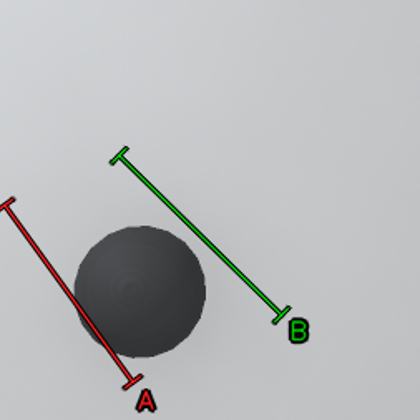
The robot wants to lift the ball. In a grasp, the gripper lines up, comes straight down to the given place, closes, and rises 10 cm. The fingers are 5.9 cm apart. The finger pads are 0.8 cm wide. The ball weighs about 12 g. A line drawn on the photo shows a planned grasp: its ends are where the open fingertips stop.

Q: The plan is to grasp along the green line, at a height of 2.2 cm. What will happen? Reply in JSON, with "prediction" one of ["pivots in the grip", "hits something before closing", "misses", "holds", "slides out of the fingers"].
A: {"prediction": "misses"}
